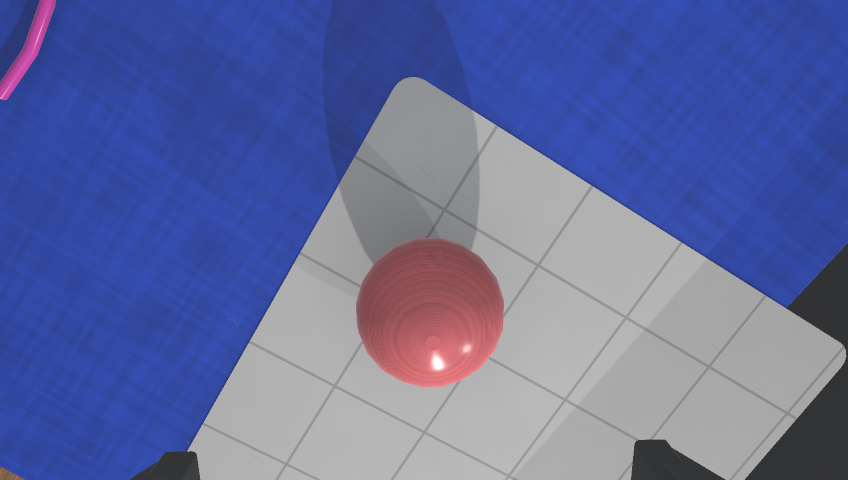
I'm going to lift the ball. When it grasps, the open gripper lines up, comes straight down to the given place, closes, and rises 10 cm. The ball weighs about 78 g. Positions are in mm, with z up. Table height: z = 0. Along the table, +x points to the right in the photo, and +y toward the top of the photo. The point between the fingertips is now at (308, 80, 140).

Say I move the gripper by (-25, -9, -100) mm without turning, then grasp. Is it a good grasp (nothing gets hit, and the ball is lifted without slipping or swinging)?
No

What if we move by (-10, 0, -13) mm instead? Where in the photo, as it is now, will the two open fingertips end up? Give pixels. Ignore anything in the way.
(181, 443) and (573, 433)

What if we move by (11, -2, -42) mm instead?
(291, 387) and (613, 379)

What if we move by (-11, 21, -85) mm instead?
(251, 272) and (515, 267)

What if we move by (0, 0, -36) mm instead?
(248, 392) and (582, 384)
